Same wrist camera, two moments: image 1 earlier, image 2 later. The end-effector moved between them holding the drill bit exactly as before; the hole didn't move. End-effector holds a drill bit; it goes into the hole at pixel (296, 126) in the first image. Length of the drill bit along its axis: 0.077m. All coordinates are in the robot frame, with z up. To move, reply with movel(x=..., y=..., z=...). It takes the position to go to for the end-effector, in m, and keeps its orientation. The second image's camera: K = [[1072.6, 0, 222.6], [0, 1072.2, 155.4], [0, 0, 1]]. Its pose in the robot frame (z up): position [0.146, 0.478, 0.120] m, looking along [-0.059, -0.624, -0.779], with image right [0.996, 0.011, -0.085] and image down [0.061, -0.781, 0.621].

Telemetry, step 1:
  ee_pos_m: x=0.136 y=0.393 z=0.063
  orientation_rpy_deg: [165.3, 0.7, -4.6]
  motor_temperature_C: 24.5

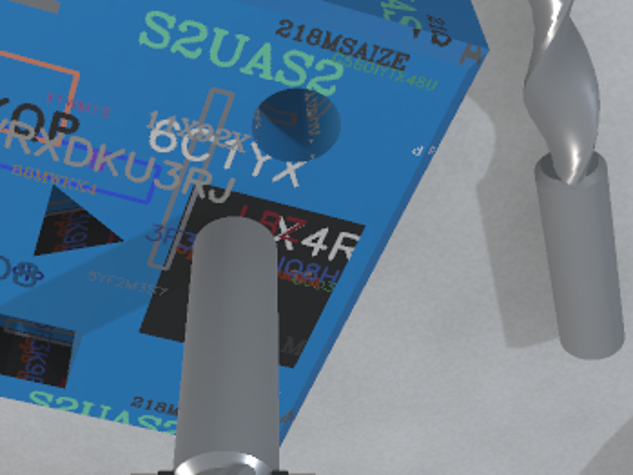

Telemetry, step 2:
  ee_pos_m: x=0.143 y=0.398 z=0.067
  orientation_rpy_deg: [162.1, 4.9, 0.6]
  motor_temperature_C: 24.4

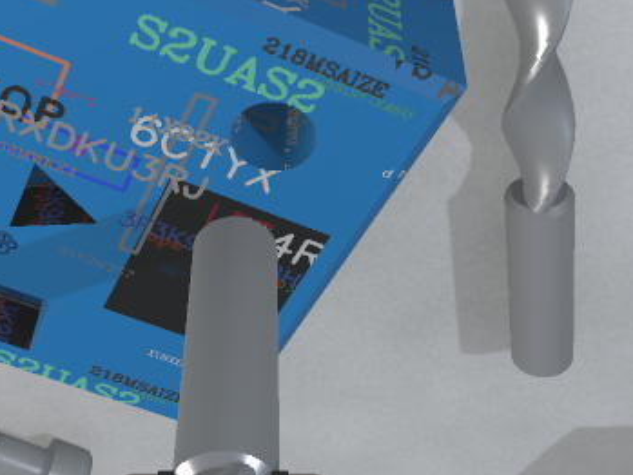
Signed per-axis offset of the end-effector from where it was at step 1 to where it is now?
x=0.007 y=0.005 z=0.004
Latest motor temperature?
24.4 C
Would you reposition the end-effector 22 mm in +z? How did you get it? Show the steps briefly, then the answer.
Now at x=0.143 y=0.398 z=0.067
Move by x=0.000 y=0.000 z=0.022
x: 0.143 + 0.000 = 0.143
y: 0.398 + 0.000 = 0.398
z: 0.067 + 0.022 = 0.089
Answer: movel(x=0.143, y=0.398, z=0.089)
